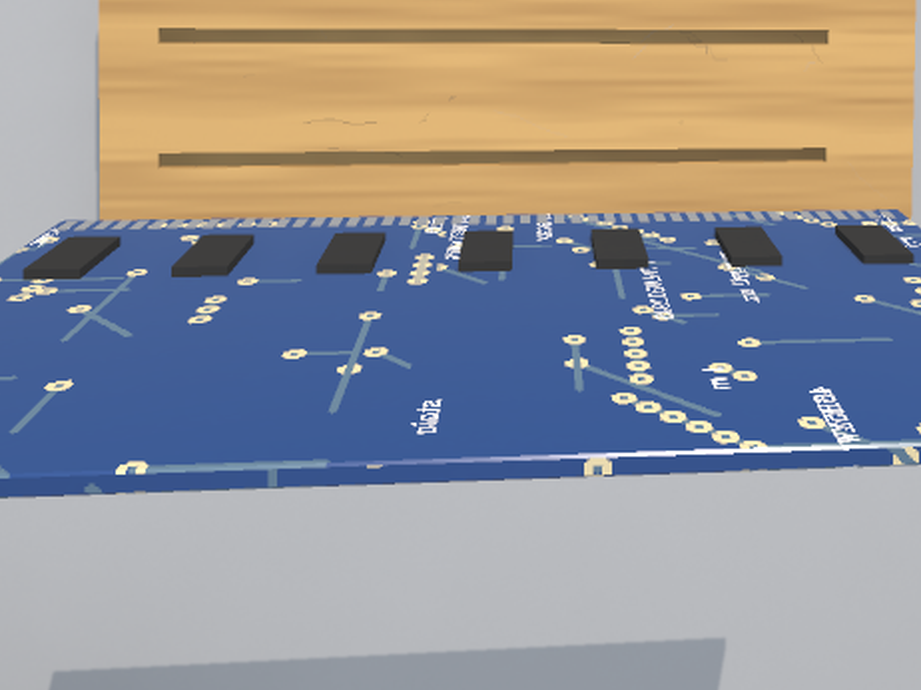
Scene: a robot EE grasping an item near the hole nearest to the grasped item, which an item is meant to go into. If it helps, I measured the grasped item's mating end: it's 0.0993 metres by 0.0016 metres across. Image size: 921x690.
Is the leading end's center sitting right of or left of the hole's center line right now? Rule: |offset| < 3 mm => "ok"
ok
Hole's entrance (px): (501,157)
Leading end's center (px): (494,221)
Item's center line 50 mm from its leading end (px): (473,409)
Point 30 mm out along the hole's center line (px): (495,212)

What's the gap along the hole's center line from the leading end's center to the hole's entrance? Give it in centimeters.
Can't tell exactly when looking along the axis: probably 2.20 to 4.00 cm. A side view would help.
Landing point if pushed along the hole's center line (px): (502,158)
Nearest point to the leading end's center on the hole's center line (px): (494,221)
